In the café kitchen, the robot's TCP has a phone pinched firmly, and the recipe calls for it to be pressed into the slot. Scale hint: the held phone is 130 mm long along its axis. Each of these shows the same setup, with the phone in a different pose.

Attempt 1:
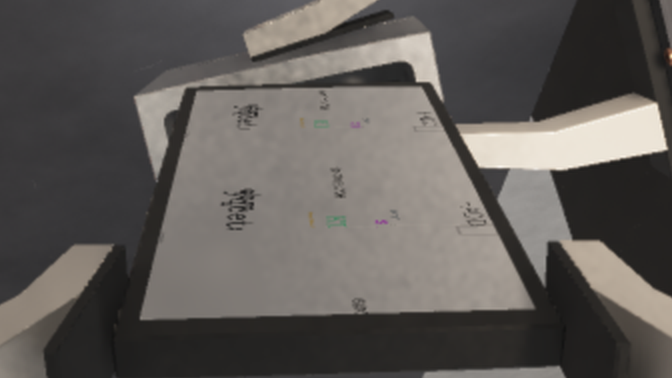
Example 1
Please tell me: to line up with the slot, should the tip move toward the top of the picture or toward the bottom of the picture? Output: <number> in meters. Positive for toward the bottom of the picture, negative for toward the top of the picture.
0.0038

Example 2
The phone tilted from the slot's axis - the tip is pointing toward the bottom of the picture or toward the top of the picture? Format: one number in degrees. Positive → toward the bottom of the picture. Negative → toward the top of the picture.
-7

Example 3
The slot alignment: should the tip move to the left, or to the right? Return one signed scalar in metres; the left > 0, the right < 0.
0.0053
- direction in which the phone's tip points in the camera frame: [-0.06, -0.48, 0.88]

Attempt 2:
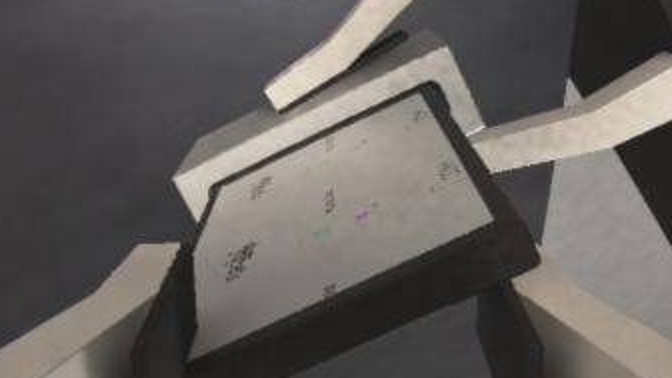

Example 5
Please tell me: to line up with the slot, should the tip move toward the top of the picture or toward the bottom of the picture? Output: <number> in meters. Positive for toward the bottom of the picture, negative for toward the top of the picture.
0.0010

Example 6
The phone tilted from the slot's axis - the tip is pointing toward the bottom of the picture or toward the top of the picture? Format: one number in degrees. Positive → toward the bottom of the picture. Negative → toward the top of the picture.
0

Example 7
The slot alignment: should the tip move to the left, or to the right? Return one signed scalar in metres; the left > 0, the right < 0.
-0.0006
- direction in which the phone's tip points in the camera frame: [-0.01, -0.37, 0.93]

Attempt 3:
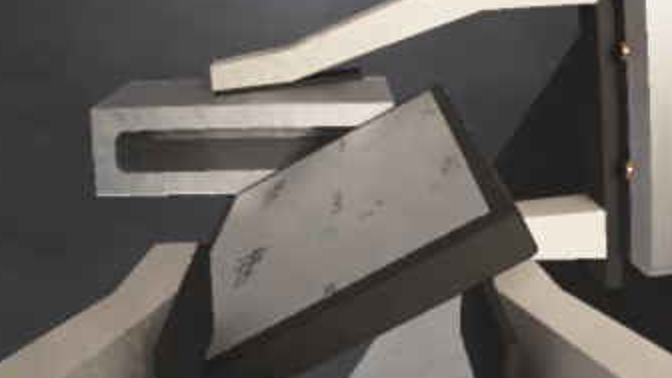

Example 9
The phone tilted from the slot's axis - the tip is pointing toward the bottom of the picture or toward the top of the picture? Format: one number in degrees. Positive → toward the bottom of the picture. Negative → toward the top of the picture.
0

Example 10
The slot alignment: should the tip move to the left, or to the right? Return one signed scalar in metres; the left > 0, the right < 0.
0.0257
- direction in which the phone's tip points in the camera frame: [0.02, -0.36, 0.93]

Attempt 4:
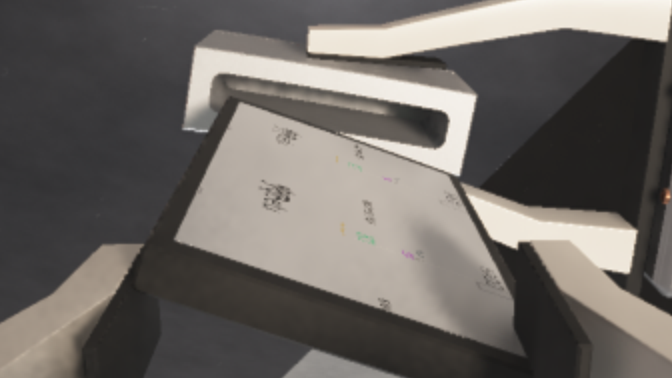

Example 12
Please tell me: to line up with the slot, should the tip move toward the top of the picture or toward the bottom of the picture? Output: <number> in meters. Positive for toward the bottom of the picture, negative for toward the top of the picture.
-0.0059

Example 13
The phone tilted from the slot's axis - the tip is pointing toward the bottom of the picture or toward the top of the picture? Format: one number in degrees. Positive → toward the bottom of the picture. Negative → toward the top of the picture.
0

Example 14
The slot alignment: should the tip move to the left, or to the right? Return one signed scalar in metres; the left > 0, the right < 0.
0.0026
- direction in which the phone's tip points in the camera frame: [-0.02, -0.37, 0.93]

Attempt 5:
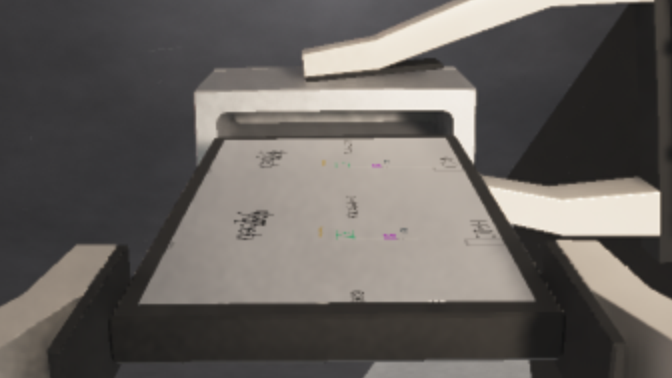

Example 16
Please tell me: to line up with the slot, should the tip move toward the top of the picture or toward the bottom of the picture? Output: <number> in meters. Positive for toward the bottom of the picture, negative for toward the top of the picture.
0.0000

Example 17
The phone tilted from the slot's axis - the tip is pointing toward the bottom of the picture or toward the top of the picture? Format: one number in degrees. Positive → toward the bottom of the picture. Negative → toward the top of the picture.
0

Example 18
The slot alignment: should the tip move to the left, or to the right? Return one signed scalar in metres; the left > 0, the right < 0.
0.0000
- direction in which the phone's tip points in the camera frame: [0.00, -0.37, 0.93]

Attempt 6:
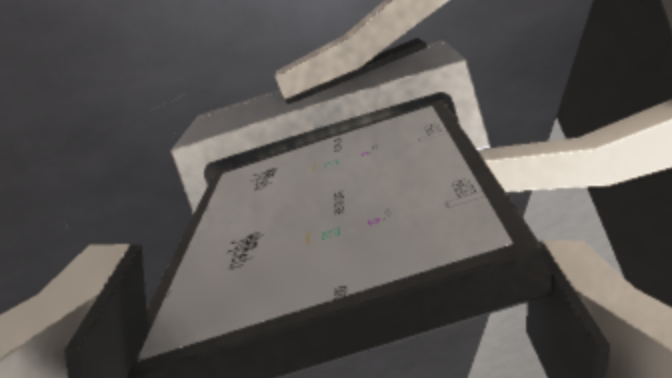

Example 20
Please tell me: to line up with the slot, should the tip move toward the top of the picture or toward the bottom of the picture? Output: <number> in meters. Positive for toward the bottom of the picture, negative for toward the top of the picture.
-0.0003

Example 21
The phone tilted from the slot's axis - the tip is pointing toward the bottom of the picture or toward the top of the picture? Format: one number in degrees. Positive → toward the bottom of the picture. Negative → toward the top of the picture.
0

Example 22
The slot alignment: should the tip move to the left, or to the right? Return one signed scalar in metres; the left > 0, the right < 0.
0.0001
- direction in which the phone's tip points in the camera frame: [0.00, -0.37, 0.93]

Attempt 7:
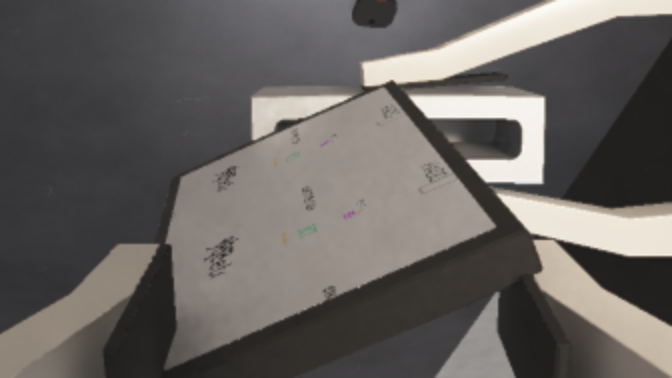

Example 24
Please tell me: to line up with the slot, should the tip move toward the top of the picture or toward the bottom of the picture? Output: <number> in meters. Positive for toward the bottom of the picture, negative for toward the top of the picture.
0.0010

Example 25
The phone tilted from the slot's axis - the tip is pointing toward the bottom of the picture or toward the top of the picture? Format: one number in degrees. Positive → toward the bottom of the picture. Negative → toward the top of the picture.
-6

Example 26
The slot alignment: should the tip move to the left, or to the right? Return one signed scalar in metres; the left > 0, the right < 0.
-0.0299
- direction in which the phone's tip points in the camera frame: [-0.09, -0.39, 0.92]

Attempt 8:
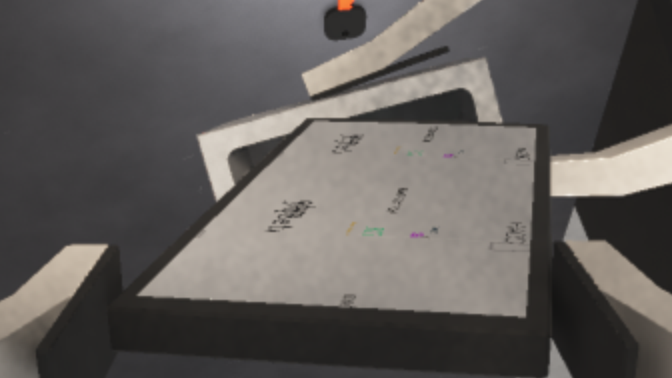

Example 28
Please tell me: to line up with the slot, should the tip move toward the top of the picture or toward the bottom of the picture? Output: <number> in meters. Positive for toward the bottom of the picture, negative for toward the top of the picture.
0.0022

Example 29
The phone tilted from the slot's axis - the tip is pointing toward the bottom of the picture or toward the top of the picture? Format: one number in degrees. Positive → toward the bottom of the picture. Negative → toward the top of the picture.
-9

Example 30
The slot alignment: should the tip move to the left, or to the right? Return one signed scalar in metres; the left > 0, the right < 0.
0.0191
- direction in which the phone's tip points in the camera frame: [0.20, -0.40, 0.90]
